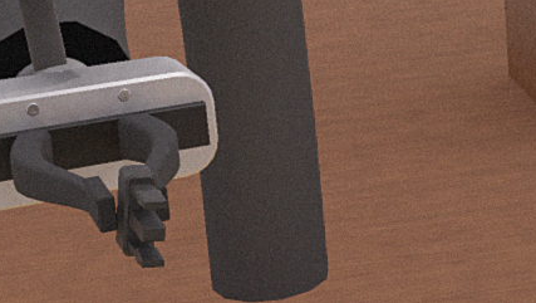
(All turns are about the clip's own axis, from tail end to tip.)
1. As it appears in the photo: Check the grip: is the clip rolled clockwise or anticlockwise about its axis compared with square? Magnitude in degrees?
Clockwise, 9 degrees

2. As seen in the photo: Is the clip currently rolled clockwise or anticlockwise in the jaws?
Clockwise

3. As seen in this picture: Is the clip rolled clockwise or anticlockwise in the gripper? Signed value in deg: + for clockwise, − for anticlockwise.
9
